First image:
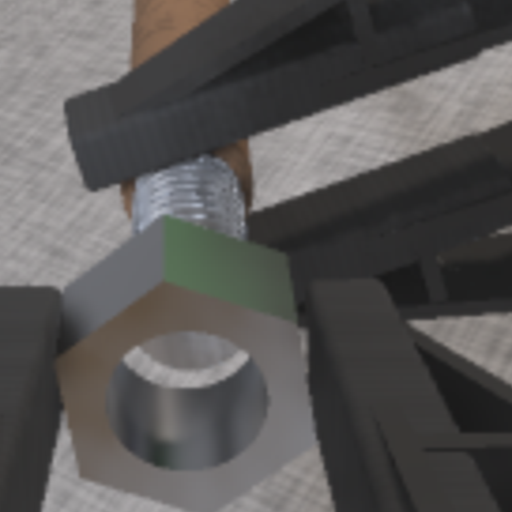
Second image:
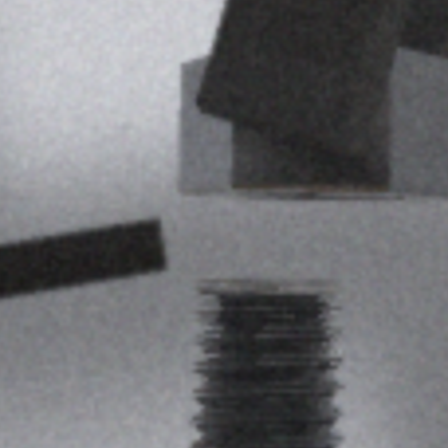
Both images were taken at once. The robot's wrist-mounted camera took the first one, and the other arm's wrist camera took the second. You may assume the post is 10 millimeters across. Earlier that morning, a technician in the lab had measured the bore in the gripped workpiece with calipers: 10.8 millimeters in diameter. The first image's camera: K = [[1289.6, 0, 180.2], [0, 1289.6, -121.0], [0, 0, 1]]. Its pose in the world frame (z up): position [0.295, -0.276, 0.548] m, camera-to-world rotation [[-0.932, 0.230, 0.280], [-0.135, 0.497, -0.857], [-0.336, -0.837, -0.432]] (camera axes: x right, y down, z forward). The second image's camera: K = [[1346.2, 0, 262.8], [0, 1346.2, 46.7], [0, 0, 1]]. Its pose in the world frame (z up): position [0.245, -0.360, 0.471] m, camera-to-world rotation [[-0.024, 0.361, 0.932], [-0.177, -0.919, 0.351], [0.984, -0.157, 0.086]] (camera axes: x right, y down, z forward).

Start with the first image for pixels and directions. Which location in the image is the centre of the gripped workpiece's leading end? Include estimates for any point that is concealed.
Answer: (185, 324)
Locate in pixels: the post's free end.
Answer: (191, 319)
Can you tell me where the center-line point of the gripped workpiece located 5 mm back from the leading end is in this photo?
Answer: (186, 368)
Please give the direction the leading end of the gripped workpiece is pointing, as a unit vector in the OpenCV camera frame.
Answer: [-0.01, -0.27, 0.96]
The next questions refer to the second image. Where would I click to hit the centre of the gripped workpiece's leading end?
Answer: (321, 197)
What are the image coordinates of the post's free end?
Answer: (269, 278)
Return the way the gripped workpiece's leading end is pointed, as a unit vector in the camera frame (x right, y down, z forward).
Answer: [-0.02, 0.99, -0.15]
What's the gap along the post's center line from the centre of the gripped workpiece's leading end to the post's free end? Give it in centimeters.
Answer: 0.52 cm
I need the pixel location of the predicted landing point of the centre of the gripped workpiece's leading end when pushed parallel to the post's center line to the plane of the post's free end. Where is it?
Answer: (320, 280)
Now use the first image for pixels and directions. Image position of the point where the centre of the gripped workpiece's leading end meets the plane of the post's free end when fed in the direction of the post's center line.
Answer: (184, 283)
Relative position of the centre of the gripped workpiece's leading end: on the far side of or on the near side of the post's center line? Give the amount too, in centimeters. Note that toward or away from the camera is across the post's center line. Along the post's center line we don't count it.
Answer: 0.32 cm to the near side
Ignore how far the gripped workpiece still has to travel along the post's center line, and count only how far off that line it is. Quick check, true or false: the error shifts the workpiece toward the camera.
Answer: True
